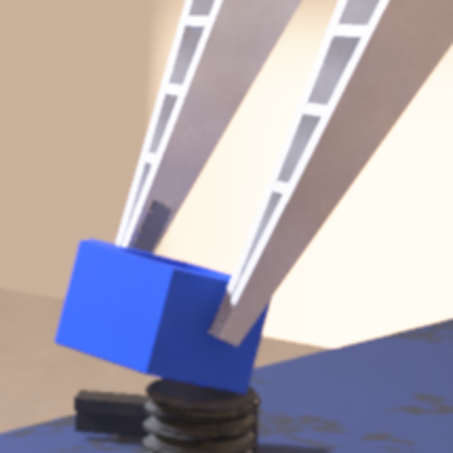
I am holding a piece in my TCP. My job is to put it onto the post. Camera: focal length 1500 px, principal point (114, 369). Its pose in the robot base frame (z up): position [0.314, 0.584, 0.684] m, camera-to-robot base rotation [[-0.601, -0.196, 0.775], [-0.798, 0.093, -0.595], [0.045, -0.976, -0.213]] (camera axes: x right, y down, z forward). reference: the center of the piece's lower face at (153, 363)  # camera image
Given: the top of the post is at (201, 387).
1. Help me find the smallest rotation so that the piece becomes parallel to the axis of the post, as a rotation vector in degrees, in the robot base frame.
[-12, 3, 0]

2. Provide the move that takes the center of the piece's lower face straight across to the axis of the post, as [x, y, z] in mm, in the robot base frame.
[-1.5, -11.8, 0.0]

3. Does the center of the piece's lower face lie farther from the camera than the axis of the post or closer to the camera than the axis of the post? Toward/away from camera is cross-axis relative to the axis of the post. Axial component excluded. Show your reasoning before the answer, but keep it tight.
Lower end at (153, 363), post at (201, 387)
Gap along the axis ≈ 6.0 mm
Pushed straight on, it lands at (152, 392)
Its miss has a component of 7.1 px closer to the camera
Scale that way ≈ 1.1 px/mm
Offset = 7.1 / 1.1 = 6.5 mm
So: Closer

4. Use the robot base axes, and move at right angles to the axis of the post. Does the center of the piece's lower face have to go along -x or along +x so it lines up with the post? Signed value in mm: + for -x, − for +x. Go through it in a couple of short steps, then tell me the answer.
Move right ≈ 10.0 mm, along [-0.64, -0.77, 0.00]
Move farther from the camera ≈ 6.4 mm, along [0.77, -0.64, 0.00]
x: 10.0 × -0.64 + 6.4 × 0.77 = -1.5 mm
So: 1.5

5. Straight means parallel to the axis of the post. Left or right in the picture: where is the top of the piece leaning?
Right

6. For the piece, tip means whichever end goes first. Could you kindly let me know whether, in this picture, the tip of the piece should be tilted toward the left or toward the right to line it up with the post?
The tip should be tilted toward the right.

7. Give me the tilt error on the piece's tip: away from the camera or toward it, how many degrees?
Toward the camera, 6°

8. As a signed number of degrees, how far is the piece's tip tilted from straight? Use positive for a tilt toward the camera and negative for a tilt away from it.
+6°

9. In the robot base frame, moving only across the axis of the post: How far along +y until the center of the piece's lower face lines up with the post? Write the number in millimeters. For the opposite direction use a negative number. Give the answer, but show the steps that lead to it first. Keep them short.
Move right ≈ 10.0 mm, along [-0.64, -0.77, 0.00]
Move farther from the camera ≈ 6.4 mm, along [0.77, -0.64, 0.00]
y: 10.0 × -0.77 + 6.4 × -0.64 = -11.8 mm
So: -11.8

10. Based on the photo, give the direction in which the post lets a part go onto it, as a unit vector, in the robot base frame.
[0.00, 0.00, -1.00]
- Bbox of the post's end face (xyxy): [149, 376, 254, 400]
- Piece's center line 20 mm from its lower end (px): (179, 266)
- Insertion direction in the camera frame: [-0.04, 0.98, 0.21]
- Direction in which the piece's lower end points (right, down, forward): [-0.25, 0.96, 0.12]
